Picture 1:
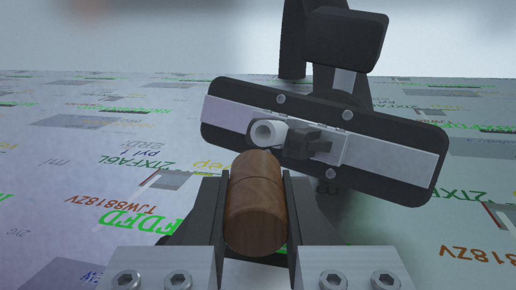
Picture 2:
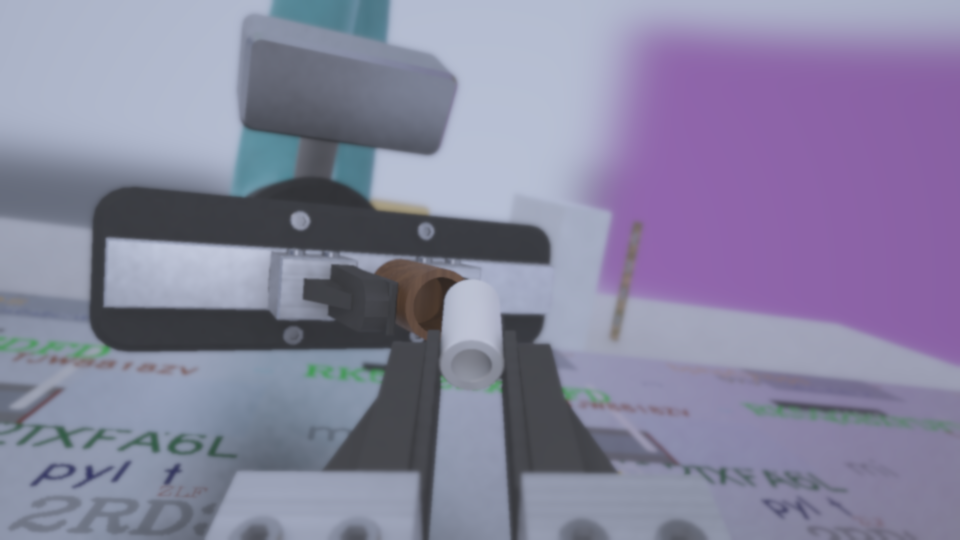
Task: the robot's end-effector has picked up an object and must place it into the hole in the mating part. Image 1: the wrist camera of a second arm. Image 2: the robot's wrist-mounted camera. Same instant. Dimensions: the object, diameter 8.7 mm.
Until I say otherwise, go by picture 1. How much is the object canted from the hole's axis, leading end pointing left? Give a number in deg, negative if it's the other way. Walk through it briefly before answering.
Leading end at (262, 133)
10 mm back along its center line: (273, 132)
If it were straight, that would be at (262, 120)
The difference has a component of 10.6 px right
At about 2.89 px/mm, that's 10.6 / 2.89 = 3.7 mm
Its rear end leans asin(3.7 / 10) = 22° that way, so its leading end points left
=> +22
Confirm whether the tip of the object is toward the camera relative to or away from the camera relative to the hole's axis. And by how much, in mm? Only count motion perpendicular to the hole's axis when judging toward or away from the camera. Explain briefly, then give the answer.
Picture 1: leading end at (262, 133), hole at (255, 171)
Picture 2: leading end at (472, 303), hole at (440, 305)
Let g be the gap along the axis, d the offset away from picture 1's camera, and s the offset to the right in picture 1
s ≈ 2.3 mm
In picture 1 it looks 12.0 mm out along the axis: 0.55 g - 0.84 d + 0.02 s = 12.0
In picture 2 it looks -2.1 mm across the axis (down is positive): 0.96 d + 0.29 s = -2.1
Solving: g = 17.3 mm, d = -2.9 mm
=> Toward, 2.9 mm
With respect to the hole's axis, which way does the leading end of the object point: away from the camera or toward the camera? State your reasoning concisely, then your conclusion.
Leading end at (262, 133)
10 mm back along its center line: (273, 132)
If it were straight, that would be at (262, 120)
The difference has a component of 10.6 px away from the camera
At about 2.62 px/mm, that's 10.6 / 2.62 = 4.0 mm
Its rear end leans asin(4.0 / 10) = 24° that way, so its leading end points toward the camera
=> Toward
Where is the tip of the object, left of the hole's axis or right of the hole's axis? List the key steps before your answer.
Leading end at (262, 133), hole at (255, 171)
Gap along the axis ≈ 17.4 mm
Pushed straight in, it lands at (264, 162)
Its miss has a component of 8.5 px right
Scale that way ≈ 3.69 px/mm
Offset = 8.5 / 3.69 = 2.3 mm
=> Right
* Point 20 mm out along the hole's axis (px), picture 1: (255, 137)
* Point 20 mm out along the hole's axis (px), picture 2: (490, 325)
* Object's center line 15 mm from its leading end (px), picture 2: (471, 360)
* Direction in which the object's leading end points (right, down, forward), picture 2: [0.00, -0.47, 0.88]
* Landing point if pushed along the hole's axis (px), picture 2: (430, 289)
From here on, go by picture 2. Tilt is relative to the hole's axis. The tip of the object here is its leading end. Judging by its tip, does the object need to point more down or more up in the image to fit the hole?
down
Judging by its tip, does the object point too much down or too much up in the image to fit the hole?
up
